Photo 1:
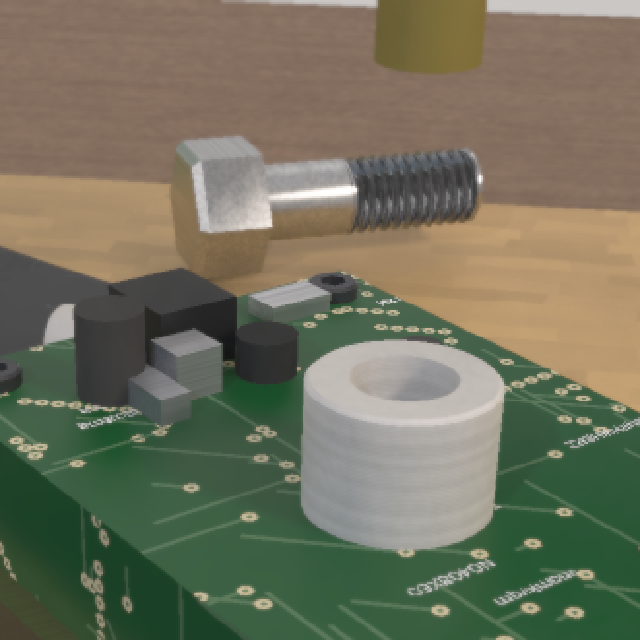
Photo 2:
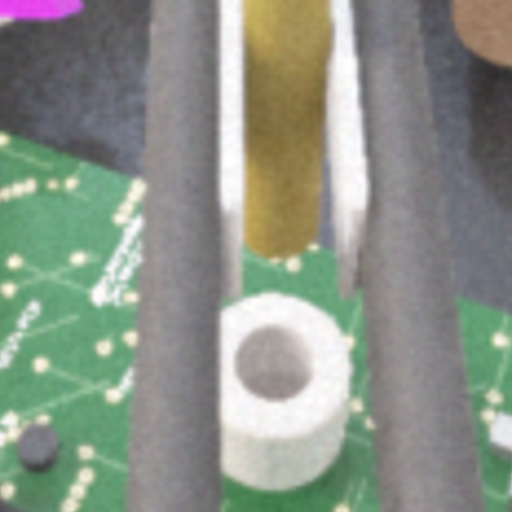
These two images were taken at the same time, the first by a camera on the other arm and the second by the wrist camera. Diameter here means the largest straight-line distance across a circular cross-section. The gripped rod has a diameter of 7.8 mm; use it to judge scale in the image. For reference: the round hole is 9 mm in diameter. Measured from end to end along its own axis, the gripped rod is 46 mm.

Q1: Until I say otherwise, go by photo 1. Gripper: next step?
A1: It's lined up and straight, so slide it straight in.
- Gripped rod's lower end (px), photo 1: (427, 60)
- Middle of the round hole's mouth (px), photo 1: (404, 377)
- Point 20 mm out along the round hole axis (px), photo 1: (420, 132)
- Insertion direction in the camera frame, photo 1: [0.00, 0.86, 0.50]
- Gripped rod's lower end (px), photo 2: (278, 224)
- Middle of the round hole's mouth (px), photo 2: (274, 362)
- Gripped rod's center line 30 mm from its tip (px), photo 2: (286, 16)
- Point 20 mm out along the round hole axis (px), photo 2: (278, 254)
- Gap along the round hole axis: 25.3 mm
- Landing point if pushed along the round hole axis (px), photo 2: (273, 363)
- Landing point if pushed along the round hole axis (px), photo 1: (406, 377)
